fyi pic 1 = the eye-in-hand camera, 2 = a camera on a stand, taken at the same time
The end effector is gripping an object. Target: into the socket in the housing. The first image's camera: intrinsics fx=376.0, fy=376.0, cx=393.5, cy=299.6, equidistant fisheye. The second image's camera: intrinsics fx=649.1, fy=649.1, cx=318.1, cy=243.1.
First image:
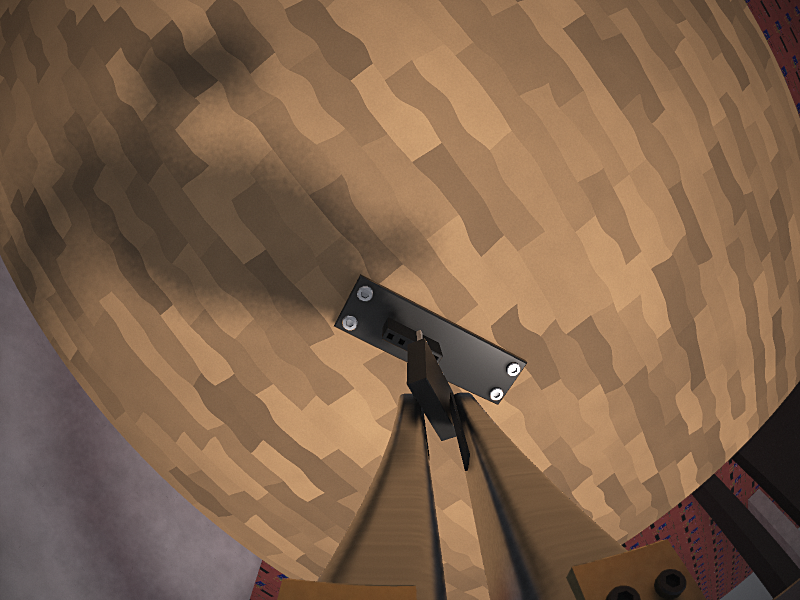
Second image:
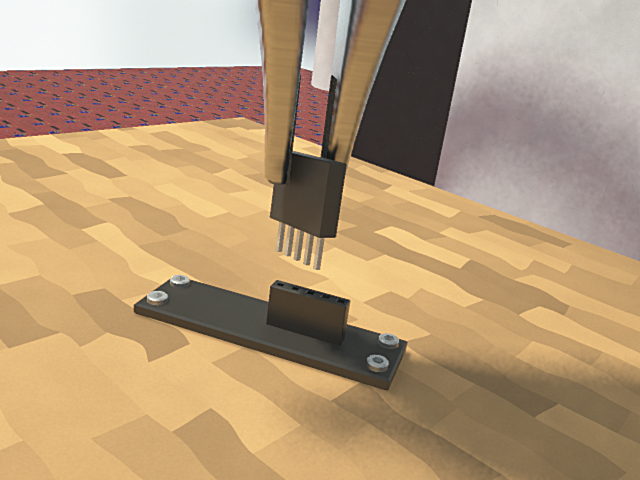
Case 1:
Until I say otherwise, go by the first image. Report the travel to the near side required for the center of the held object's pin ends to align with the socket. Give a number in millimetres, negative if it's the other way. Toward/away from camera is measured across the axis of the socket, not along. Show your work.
The first image: leading end at (430, 353), socket at (412, 347)
The second image: leading end at (296, 260), socket at (310, 292)
Let g be the gap along the axis, d the offset away from the first image's camera, and s the offset to the right in the first image
s ≈ 6.4 mm
In the first image it looks 2.9 mm out along the axis: 0.39 g + 0.92 d - 0.05 s = 2.9
In the second image it looks 9.0 mm out along the axis: 0.89 g + 0.42 d - 0.17 s = 9.0
Solving: g = 12.1 mm, d = -1.6 mm
So: -1.6
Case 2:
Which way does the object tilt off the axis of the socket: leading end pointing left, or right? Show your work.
Leading end at (430, 353)
30 mm back along its center line: (434, 409)
If it were straight, that would be at (440, 394)
The difference has a component of 7.9 px left
At about 3.36 px/mm, that's 7.9 / 3.36 = 2.4 mm
Its back end leans asin(2.4 / 30) = 5° that way, so its leading end points right
So: Right
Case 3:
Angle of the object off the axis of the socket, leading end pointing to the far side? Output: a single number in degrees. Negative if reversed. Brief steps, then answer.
Leading end at (430, 353)
30 mm back along its center line: (434, 409)
If it were straight, that would be at (440, 394)
The difference has a component of 14.9 px to the far side
At about 2.82 px/mm, that's 14.9 / 2.82 = 5.3 mm
Its back end leans asin(5.3 / 30) = 10° that way, so its leading end points to the near side
So: -10
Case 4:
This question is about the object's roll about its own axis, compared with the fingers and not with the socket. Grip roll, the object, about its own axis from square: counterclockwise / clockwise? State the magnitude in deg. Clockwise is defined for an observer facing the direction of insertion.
Counterclockwise, 26°
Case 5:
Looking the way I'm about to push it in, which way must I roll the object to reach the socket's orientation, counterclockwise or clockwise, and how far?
Counterclockwise, 36°.
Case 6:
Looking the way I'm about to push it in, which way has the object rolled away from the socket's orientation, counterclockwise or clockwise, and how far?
Clockwise, 36°.
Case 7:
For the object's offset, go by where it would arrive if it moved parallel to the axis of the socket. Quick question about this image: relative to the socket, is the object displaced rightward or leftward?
It's displaced rightward.
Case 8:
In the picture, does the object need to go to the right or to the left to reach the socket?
It needs to go to the left.
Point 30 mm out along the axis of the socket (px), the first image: (417, 383)
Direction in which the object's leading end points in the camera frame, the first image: [0.05, -0.44, 0.90]
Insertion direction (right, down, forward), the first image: [0.00, -0.27, 0.96]
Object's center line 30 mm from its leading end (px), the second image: (310, 161)
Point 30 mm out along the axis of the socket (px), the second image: (322, 202)
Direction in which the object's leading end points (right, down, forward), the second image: [-0.14, 0.97, 0.20]
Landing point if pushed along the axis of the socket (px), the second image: (292, 295)
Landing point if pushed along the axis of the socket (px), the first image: (428, 341)
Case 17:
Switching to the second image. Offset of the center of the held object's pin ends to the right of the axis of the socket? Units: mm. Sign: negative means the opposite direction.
-5.4
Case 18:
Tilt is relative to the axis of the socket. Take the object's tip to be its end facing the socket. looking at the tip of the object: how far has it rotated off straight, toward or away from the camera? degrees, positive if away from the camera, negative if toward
-11°
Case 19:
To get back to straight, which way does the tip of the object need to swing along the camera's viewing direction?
Away from the camera
